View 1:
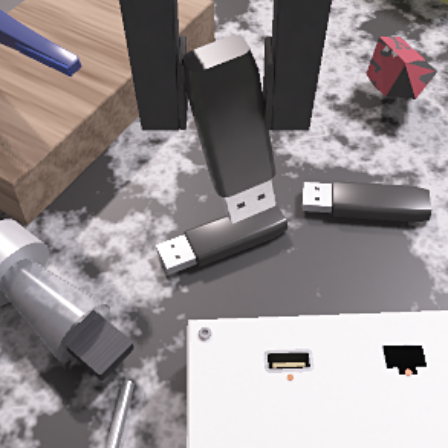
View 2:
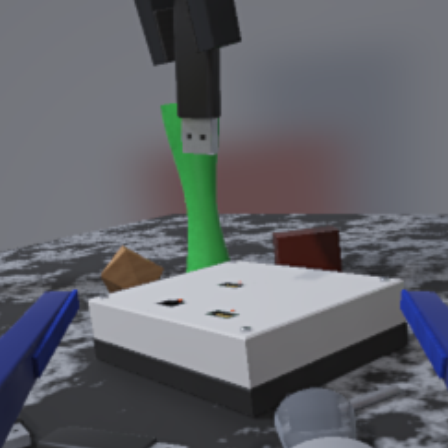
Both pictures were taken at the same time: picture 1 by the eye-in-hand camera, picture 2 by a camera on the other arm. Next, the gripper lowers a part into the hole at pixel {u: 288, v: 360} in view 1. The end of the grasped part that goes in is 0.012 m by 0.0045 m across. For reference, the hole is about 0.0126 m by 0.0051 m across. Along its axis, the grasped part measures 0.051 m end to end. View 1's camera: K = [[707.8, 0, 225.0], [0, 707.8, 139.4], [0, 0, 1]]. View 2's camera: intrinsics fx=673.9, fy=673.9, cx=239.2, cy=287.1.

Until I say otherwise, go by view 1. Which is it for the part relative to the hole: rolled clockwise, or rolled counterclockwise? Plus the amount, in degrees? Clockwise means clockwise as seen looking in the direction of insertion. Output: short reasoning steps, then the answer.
Across its bottom, its midline runs from [228, 218] to [272, 199]
Matched to the hole, that would run from [226, 211] to [274, 205]
So it's rolled about 20° counterclockwise
Answer: 20° counterclockwise
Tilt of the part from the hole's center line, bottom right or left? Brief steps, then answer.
Bottom at [250, 208]
50 mm back along its center line: [216, 55]
If it were straight, that would be at [252, 51]
The difference has a component of 35.3 px left
At about 5.08 px/mm, that's 35.3 / 5.08 = 6.9 mm
Its back end leans asin(6.9 / 50) = 8° that way, so its bottom points right
Answer: right
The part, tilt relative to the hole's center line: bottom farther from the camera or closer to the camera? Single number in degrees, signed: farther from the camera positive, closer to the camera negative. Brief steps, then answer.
Bottom at [250, 208]
50 mm back along its center line: [216, 55]
If it were straight, that would be at [252, 51]
The difference has a component of 3.5 px closer to the camera
At about 3.3 px/mm, that's 3.5 / 3.3 = 1.1 mm
Its back end leans asin(1.1 / 50) = 1° that way, so its bottom points farther from the camera
Answer: 1
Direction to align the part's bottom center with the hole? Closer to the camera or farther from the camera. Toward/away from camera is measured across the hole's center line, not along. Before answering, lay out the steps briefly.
View 1: bottom at [250, 208], hole at [288, 360]
View 2: bottom at [200, 152], hole at [222, 314]
Let g be the gap along the axis, d the offset away from view 1's camera, and s the offset to the right in view 1
s ≈ -12.4 mm
In view 1 it looks 34.5 mm out along the axis: 0.44 g + 0.9 d + 0.06 s = 34.5
In view 2 it looks 56.3 mm out along the axis: 0.96 g - 0.13 d + 0.23 s = 56.3
Solving: g = 62.8 mm, d = 8.5 mm
Answer: closer
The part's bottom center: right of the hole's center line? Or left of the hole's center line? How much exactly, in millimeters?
12.4 mm left
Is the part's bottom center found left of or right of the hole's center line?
left
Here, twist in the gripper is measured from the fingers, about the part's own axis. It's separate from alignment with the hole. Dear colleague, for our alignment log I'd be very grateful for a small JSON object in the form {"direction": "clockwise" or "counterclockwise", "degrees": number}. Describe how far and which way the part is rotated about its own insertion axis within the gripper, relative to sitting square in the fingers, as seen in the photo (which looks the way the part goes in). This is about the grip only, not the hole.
{"direction": "counterclockwise", "degrees": 22}
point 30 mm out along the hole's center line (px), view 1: [293, 309]
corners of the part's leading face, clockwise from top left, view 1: [225, 211], [269, 193], [276, 205], [231, 224]
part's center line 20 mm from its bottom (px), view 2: [198, 92]
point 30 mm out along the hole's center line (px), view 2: [213, 238]
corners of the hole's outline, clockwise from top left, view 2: [207, 313], [217, 310], [237, 314], [227, 318]
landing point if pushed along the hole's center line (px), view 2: [220, 325]
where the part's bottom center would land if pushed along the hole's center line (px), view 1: [249, 332]
